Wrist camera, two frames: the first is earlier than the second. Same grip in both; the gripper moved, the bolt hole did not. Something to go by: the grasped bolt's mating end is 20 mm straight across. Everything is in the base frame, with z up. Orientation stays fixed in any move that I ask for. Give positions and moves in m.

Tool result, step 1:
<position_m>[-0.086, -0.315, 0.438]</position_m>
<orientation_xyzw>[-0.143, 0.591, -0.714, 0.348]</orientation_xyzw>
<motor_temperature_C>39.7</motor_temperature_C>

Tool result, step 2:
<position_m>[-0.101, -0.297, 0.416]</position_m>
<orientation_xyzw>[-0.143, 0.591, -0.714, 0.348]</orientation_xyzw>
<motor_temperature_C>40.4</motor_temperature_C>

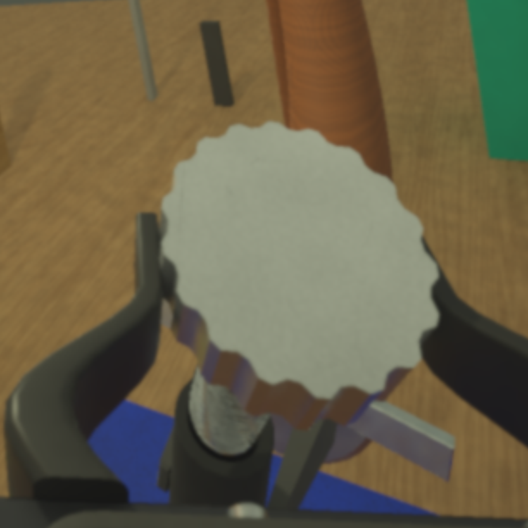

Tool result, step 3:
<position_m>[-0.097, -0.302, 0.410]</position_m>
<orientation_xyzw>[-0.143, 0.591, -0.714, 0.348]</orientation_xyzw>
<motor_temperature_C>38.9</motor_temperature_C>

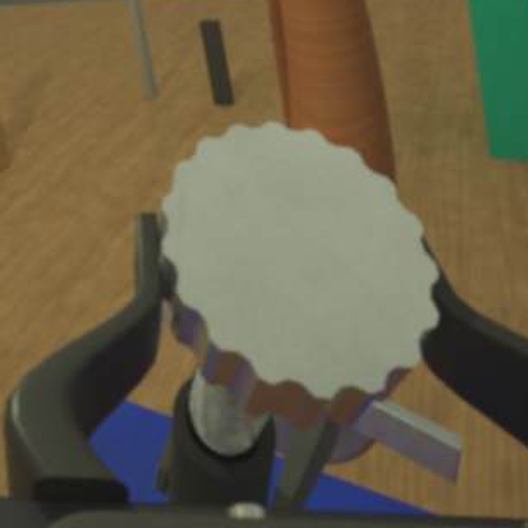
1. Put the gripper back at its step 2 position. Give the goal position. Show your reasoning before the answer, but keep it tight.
Now at [-0.097, -0.302, 0.410]
Move by [-0.004, 0.005, 0.006]
x: -0.097 - 0.004 = -0.101
y: -0.302 + 0.005 = -0.297
z: 0.410 + 0.006 = 0.416
Answer: [-0.101, -0.297, 0.416]
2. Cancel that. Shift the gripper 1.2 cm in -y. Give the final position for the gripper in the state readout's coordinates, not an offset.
[-0.097, -0.314, 0.410]
